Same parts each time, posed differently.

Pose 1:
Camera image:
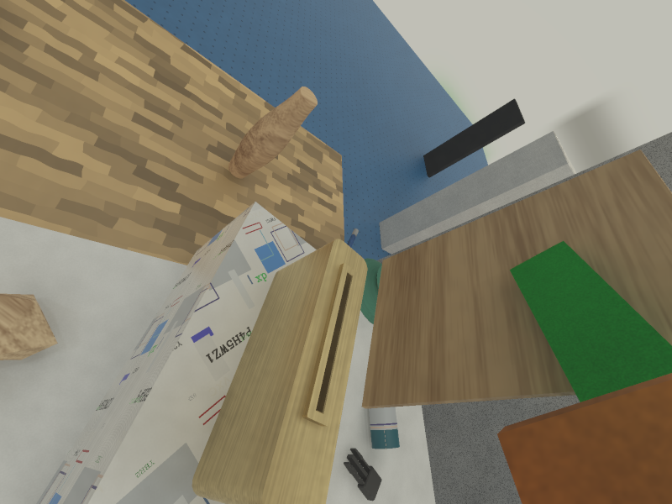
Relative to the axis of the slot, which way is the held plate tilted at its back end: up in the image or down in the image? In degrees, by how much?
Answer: 0°
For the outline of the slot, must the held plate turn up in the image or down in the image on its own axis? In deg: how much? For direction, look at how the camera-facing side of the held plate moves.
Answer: 0°
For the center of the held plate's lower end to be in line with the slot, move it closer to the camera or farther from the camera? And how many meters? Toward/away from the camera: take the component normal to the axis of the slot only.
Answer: 0.000 m
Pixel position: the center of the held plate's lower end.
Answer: (375, 323)
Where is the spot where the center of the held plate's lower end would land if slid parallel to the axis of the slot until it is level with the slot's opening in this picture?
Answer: (337, 333)

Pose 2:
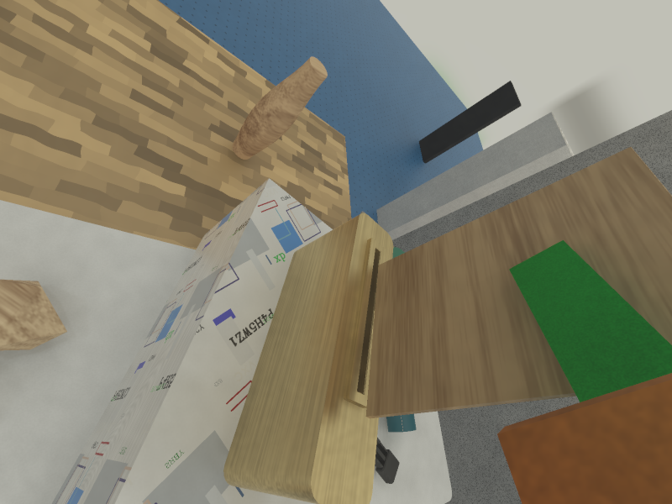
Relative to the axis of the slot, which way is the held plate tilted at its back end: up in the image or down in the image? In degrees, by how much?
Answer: up, 2°
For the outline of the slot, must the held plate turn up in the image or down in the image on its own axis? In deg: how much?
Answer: down, 1°
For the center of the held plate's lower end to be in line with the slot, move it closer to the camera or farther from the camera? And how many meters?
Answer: farther, 0.005 m
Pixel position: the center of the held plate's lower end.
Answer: (374, 329)
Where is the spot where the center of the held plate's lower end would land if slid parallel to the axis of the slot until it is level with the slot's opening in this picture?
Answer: (369, 331)

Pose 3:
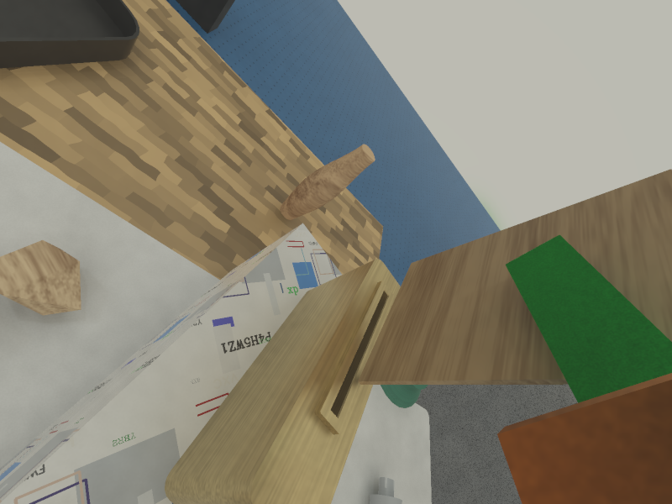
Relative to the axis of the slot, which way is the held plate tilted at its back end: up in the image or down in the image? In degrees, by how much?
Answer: down, 4°
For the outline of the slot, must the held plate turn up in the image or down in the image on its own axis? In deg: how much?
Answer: up, 6°
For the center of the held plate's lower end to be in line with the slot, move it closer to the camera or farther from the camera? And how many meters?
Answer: closer, 0.012 m
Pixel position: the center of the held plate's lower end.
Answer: (389, 315)
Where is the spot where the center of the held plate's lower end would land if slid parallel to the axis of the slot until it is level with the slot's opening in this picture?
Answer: (376, 319)

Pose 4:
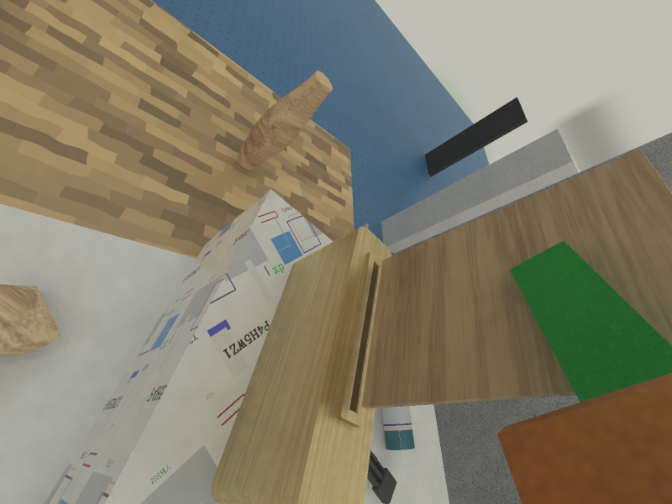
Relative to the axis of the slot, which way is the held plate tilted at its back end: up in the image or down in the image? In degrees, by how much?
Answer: 0°
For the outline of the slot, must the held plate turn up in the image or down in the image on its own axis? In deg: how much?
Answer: 0°
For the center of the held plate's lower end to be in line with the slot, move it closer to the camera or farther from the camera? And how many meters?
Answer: 0.000 m
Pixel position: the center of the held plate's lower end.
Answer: (375, 323)
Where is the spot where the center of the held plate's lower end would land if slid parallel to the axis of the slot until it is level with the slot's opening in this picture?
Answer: (367, 325)

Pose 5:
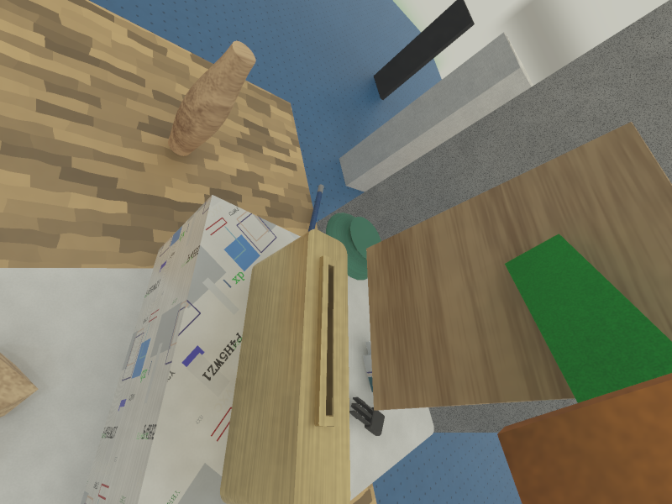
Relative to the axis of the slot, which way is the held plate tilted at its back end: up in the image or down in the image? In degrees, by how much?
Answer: 0°
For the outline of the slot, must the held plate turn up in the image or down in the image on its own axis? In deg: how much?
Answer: 0°
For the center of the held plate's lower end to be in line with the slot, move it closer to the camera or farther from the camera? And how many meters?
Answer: 0.000 m
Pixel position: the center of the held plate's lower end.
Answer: (370, 320)
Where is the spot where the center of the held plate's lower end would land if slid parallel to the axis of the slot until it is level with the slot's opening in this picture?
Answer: (330, 331)

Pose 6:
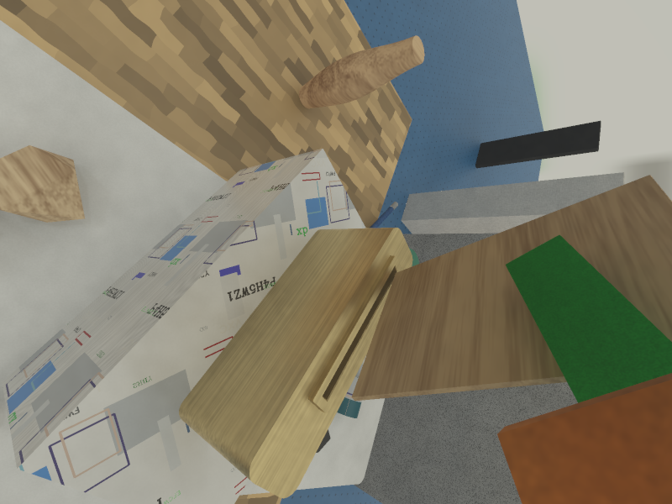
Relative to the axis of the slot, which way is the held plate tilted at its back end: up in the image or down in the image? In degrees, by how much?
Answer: up, 21°
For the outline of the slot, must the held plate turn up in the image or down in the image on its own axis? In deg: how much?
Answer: down, 6°
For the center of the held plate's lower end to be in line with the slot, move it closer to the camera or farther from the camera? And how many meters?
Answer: farther, 0.002 m
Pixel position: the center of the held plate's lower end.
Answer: (378, 325)
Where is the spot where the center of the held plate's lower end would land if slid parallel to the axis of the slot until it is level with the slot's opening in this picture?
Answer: (362, 322)

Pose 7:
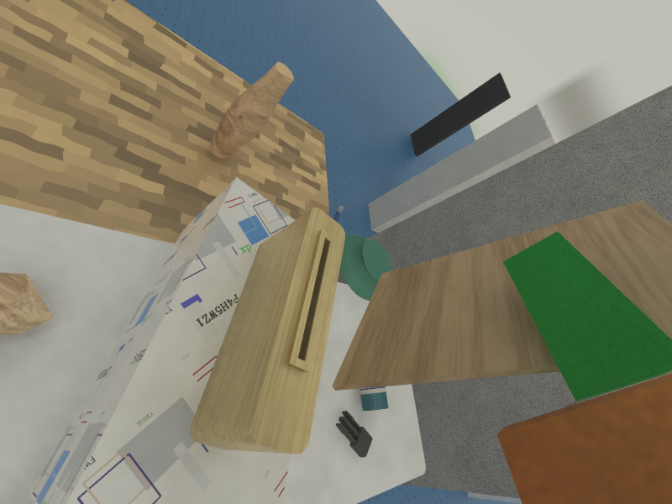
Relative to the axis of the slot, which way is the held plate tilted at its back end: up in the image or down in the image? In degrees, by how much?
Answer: down, 5°
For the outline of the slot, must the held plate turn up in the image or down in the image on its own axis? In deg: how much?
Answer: down, 25°
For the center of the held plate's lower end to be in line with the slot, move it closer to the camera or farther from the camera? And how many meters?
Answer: farther, 0.014 m
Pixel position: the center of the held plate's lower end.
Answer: (363, 319)
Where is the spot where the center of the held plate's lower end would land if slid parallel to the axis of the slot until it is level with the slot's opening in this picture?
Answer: (309, 335)

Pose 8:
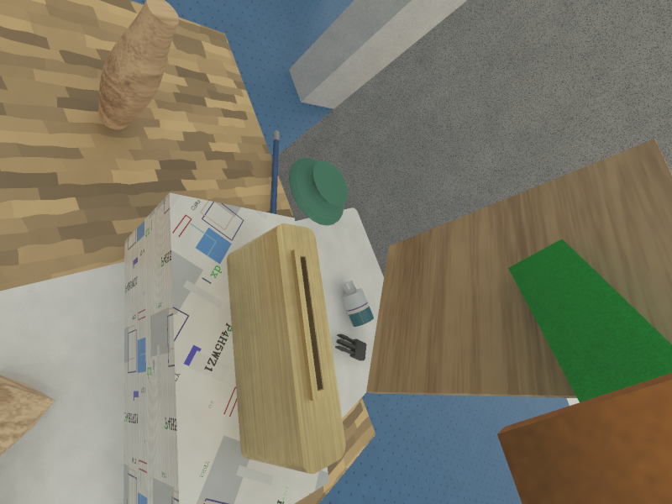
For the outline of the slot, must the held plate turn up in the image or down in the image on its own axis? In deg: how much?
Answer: down, 27°
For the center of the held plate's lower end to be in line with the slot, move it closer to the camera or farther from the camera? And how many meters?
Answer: 0.000 m
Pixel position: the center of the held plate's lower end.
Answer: (380, 310)
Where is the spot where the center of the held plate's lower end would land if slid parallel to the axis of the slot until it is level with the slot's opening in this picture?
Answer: (313, 325)
